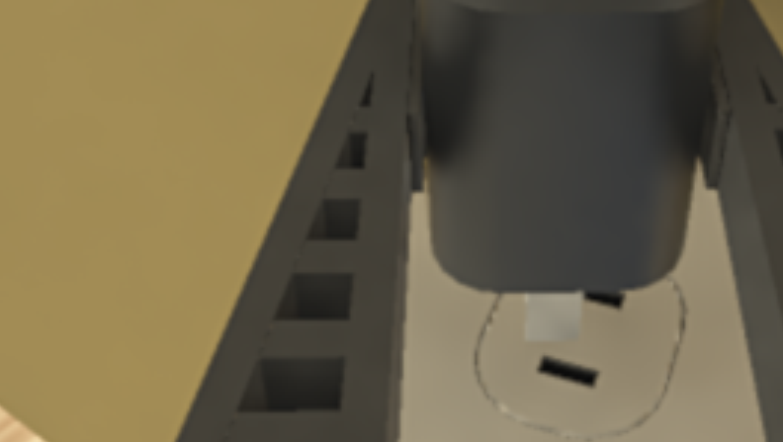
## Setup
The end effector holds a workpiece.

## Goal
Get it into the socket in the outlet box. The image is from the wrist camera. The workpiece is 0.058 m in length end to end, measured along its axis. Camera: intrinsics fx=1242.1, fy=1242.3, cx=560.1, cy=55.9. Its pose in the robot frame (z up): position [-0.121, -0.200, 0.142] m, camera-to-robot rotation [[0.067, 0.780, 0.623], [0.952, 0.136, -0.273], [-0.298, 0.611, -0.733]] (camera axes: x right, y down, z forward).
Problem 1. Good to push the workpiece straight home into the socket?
No. Roll the workpiece 20° clockwise, as seen from its tail end. Move the workpiece 4.5 mm to the right and 1.2 mm away from the viewer. Then push it straight in.
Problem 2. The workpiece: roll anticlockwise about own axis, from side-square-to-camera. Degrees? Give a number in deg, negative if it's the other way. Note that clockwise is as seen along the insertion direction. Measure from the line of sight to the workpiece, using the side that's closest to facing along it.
5
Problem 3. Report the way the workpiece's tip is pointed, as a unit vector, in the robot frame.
[0.99, -0.11, 0.00]
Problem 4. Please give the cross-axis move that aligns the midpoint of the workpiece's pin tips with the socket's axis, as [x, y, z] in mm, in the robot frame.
[0.5, 4.1, -2.2]
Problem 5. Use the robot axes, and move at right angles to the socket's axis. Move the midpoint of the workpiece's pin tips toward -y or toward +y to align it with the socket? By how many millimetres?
4.1 mm +y
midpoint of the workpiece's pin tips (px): (549, 295)
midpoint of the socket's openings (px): (582, 332)
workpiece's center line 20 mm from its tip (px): (555, 182)
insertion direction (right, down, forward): [-0.04, 0.76, 0.65]
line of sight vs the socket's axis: 37°
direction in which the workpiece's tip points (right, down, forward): [-0.04, 0.76, 0.65]
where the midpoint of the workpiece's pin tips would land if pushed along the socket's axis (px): (547, 336)
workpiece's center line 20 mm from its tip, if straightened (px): (555, 182)
